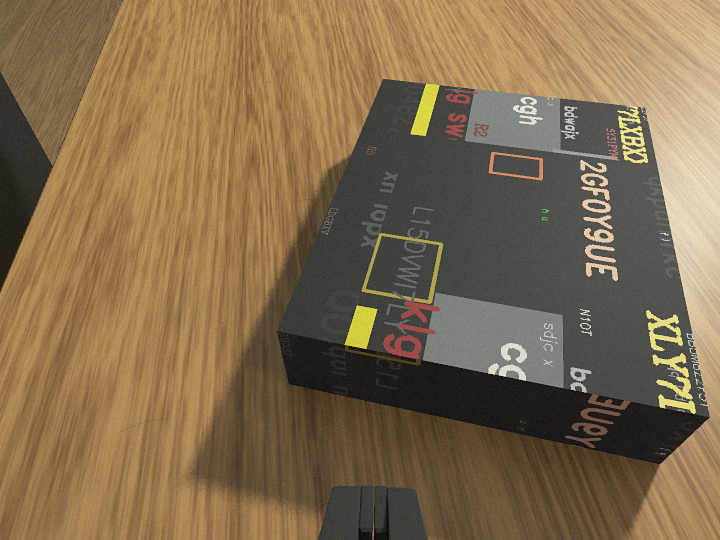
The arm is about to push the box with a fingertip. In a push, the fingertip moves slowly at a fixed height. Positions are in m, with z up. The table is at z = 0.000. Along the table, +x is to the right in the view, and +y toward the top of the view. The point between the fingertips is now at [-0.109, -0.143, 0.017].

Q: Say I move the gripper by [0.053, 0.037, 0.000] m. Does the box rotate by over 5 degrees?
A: Yes.

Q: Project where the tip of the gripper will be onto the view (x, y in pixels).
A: [590, 336]

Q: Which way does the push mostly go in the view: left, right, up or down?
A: right

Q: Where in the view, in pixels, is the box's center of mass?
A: [490, 228]
